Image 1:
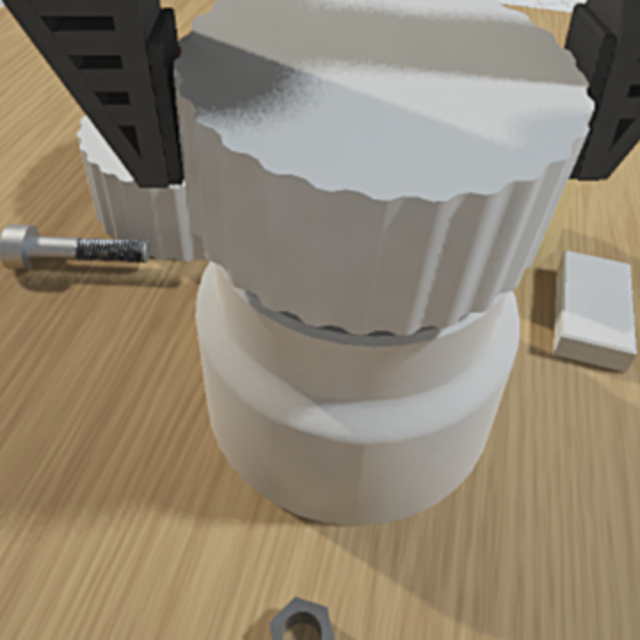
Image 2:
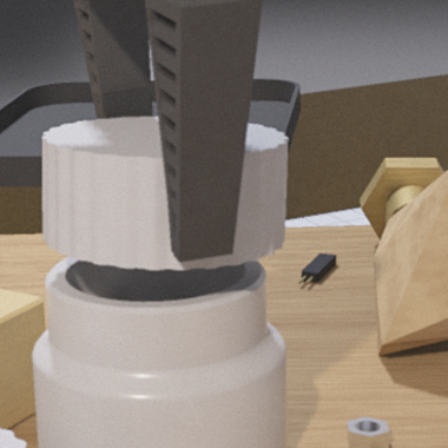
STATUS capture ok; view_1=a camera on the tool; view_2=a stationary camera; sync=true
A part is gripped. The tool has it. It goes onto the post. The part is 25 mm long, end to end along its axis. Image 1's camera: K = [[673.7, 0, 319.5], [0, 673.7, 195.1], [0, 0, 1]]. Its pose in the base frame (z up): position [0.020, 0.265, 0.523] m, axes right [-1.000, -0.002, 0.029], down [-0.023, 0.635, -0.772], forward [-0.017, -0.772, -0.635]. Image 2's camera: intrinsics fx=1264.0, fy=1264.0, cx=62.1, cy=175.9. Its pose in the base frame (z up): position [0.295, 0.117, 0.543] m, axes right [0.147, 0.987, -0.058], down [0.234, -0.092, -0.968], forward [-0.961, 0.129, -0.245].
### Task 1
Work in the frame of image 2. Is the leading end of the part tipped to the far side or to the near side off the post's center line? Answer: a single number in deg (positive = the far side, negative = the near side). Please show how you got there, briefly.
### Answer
If it were straight, the part would be seen about 73° from end-on
It's seen about 76° from end-on
Its tail end leans 76 - 73 = 3° to the far side, so its leading end points to the near side
=> -3

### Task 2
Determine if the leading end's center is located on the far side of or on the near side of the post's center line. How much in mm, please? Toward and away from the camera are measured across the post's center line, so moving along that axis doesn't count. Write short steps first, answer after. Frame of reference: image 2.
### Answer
Image 2: leading end at [162, 237], post at [154, 270]
Image 1: leading end at [363, 190], post at [364, 220]
Let g be the gap along the axis, d the offset away from image 2's camera, and s the offset to the right in image 2
s ≈ 2.3 mm
In image 2 it looks 8.0 mm out along the axis: 0.95 g + 0.32 d = 8.0
In image 1 it looks -0.5 mm across the axis (right is positive): 1.0 d - 0.1 s = -0.5
Solving: g = 8.5 mm, d = -0.3 mm
=> near side, 0.3 mm

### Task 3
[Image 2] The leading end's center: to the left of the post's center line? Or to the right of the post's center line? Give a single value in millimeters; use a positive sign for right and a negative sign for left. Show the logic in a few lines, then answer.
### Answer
Leading end at [162, 237], post at [154, 270]
Gap along the axis ≈ 8.5 mm
Pushed straight on, it lands at [164, 270]
Its miss has a component of 9.4 px right
Scale that way ≈ 4.15 px/mm
Offset = 9.4 / 4.15 = 2.3 mm
=> +2.3
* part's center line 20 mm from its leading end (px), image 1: [379, 88]
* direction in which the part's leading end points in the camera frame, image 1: [-0.07, 0.73, 0.68]
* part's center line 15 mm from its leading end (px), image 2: [163, 175]
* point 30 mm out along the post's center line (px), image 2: [149, 150]
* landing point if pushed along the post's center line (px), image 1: [360, 228]

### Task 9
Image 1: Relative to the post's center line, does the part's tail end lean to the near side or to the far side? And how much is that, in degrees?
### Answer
near side, 3°

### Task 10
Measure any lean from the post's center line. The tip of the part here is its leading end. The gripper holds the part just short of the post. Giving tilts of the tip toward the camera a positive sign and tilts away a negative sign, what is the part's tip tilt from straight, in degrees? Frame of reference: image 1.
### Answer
-3°
